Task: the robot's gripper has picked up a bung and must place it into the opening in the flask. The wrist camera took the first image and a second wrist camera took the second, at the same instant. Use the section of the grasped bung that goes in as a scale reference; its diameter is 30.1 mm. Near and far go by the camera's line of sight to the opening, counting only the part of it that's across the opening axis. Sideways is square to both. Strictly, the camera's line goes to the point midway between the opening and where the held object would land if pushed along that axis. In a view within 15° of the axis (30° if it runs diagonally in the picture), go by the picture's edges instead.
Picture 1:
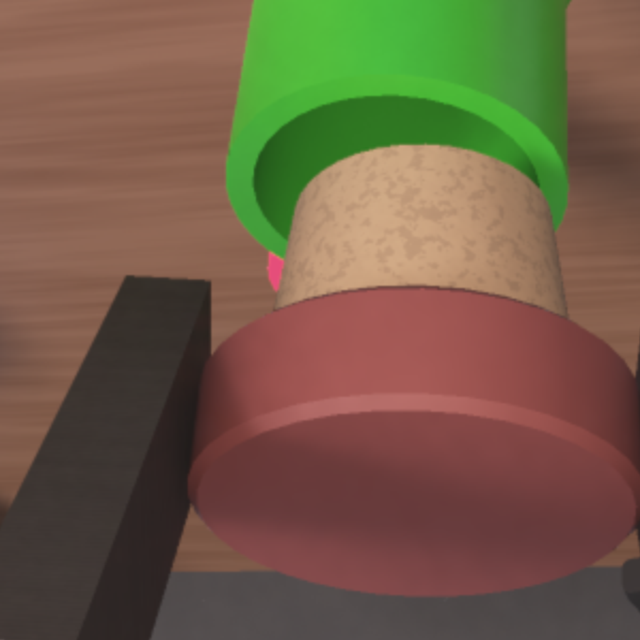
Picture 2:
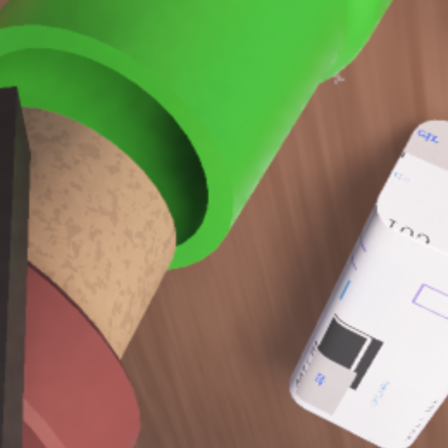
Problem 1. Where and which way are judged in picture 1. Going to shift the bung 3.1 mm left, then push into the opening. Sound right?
Not yet. Swing the bung's rear end 3° toward the camera, pivoting on its leading end. Then make that move, and push it straight in.
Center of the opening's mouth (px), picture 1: [395, 193]
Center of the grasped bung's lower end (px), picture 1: [422, 224]
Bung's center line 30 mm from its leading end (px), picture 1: [415, 487]
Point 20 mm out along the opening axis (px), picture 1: [383, 352]
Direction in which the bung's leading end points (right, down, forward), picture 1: [0.04, -0.83, 0.56]
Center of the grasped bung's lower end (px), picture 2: [72, 197]
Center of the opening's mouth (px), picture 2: [86, 156]
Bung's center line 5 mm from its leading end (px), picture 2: [49, 228]
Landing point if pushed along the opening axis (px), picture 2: [88, 175]
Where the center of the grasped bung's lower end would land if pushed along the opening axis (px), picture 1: [424, 196]
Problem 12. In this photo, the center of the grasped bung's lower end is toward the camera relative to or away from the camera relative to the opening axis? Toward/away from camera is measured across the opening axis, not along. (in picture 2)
Away
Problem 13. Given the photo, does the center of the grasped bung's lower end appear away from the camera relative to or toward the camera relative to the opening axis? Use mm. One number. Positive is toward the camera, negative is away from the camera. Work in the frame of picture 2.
-2.7
